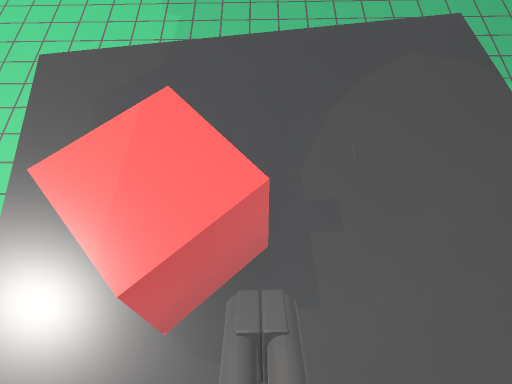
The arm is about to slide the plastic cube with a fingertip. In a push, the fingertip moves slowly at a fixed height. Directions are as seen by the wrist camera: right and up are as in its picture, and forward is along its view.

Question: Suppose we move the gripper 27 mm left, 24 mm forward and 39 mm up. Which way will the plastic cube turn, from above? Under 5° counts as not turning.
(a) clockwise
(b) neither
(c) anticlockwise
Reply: c

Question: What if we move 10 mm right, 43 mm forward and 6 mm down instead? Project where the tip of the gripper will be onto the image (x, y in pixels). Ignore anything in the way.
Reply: [283, 297]

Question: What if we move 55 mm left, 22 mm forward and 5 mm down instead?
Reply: [112, 308]

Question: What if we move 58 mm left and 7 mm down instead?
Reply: [75, 338]

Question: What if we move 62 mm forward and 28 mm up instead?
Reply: [259, 213]

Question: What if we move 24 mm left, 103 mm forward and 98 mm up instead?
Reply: [217, 90]

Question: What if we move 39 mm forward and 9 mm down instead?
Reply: [260, 305]

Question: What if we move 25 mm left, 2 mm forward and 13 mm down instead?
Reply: [183, 355]

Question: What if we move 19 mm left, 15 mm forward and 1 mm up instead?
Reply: [205, 298]
